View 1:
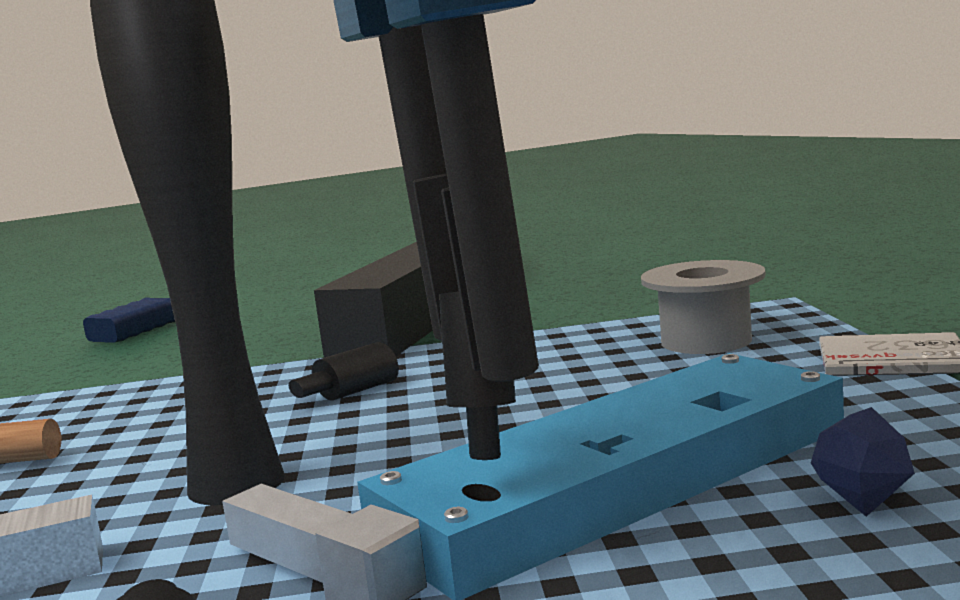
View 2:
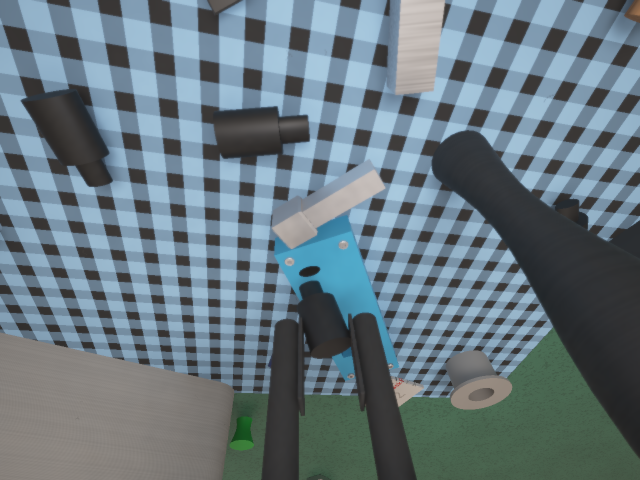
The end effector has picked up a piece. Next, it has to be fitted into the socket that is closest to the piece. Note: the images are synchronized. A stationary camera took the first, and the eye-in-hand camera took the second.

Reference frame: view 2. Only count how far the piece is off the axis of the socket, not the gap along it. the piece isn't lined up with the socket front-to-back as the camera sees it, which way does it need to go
forward, toward the camera
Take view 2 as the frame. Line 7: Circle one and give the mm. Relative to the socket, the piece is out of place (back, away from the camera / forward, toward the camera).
Back, away from the camera, 1.6 mm
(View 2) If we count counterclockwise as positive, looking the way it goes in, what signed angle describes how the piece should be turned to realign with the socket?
15°
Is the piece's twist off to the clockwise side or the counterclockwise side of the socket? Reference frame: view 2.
clockwise
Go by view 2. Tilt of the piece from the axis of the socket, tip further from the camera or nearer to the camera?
Nearer
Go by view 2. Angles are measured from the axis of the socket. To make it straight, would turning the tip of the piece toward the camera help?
No
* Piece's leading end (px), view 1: (485, 457)
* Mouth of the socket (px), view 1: (481, 492)
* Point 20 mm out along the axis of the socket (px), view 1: (470, 400)
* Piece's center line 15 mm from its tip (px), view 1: (479, 383)
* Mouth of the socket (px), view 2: (309, 271)
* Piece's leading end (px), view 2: (309, 284)
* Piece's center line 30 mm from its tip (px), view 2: (329, 339)
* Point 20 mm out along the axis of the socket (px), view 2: (311, 302)
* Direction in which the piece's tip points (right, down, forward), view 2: [-0.29, -0.65, 0.70]
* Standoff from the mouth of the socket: 7.6 mm
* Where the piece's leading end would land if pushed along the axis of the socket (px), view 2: (308, 273)
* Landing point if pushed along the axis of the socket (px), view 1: (489, 491)
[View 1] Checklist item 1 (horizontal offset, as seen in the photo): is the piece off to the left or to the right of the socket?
Right
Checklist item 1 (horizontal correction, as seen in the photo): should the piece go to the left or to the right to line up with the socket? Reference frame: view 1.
Left
